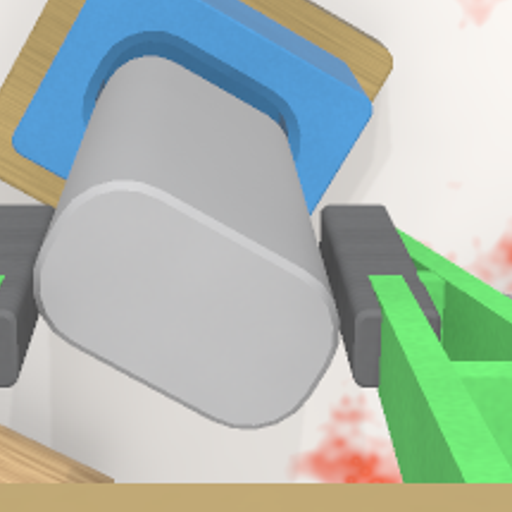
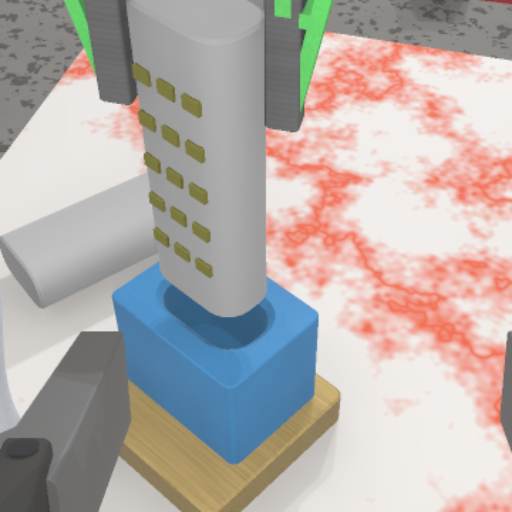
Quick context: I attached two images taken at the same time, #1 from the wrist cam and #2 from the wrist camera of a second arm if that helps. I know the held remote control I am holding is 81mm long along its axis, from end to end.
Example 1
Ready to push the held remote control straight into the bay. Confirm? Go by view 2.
Yes. It's lined up and straight, so push it straight in.
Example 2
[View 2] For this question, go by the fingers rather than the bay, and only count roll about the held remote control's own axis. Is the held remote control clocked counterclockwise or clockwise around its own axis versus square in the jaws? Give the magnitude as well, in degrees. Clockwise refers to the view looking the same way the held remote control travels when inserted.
Clockwise, 30 deg
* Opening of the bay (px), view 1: (191, 126)
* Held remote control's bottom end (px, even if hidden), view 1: (191, 139)
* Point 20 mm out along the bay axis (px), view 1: (190, 152)
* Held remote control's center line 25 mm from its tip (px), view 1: (190, 177)
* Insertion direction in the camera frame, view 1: [0.00, -0.27, 0.96]
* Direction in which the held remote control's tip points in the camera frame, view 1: [0.00, -0.27, 0.96]
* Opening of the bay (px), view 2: (215, 304)
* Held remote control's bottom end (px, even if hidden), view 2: (213, 279)
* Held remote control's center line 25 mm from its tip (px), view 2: (208, 210)
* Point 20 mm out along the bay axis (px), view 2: (211, 253)
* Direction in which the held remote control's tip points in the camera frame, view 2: [-0.06, 0.69, 0.72]
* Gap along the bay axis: 0.0102 m
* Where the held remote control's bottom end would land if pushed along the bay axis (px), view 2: (214, 304)
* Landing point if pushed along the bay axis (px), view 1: (191, 126)
